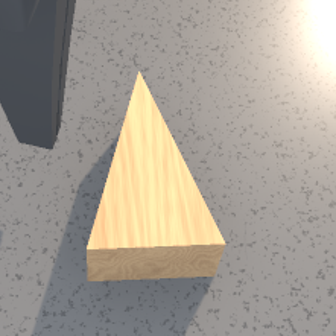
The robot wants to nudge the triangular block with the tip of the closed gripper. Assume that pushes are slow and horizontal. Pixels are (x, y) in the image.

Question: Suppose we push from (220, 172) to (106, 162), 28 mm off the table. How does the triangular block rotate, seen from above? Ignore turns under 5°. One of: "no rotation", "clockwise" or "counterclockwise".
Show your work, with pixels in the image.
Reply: In the image, it goes mostly left.
The center of mass is at (147, 200). Projected to the push's height, it's at (148, 191).
The push's line passes above the center of mass.
Pushing left, above the center of mass, turns it counterclockwise.
Answer: counterclockwise
